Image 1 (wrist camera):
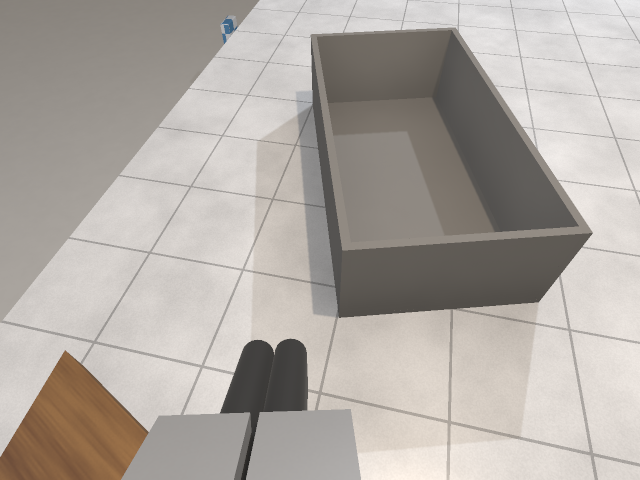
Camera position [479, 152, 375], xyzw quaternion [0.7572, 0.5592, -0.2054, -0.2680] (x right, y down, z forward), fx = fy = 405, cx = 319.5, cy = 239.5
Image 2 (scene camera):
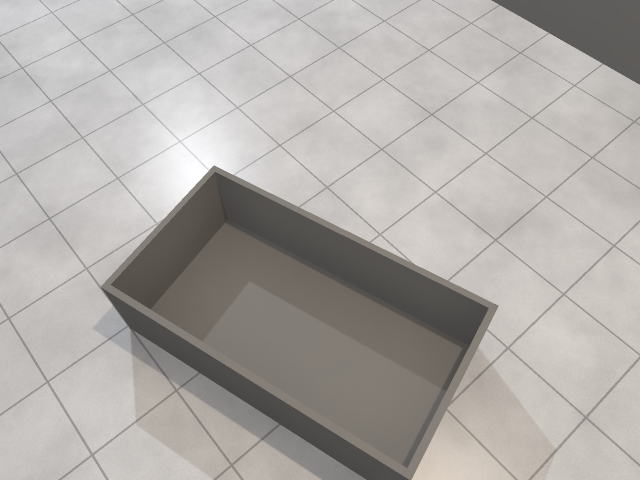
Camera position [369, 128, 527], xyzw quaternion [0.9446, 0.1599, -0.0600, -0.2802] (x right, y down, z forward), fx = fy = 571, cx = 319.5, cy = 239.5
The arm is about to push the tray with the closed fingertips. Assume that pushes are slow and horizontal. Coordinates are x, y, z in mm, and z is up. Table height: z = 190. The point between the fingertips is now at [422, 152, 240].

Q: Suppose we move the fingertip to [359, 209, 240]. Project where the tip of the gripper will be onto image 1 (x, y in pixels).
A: [366, 206]

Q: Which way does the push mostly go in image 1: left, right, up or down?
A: up

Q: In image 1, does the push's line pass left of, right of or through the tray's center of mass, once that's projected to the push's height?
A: Through it

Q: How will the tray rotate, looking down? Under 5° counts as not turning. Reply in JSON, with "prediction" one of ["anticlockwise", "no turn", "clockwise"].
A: {"prediction": "no turn"}

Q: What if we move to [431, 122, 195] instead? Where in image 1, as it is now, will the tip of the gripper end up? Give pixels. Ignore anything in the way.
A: [218, 454]

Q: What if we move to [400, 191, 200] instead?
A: [354, 334]
